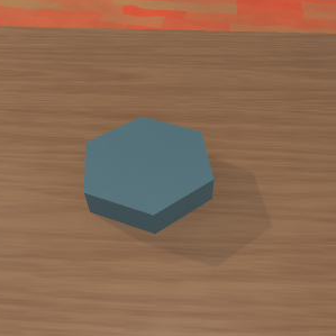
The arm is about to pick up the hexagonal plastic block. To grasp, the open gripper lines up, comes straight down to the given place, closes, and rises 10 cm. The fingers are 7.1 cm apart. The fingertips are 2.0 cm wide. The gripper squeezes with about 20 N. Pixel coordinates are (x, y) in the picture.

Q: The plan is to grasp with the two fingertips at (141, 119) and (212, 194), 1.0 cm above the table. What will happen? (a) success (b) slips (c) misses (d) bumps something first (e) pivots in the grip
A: a
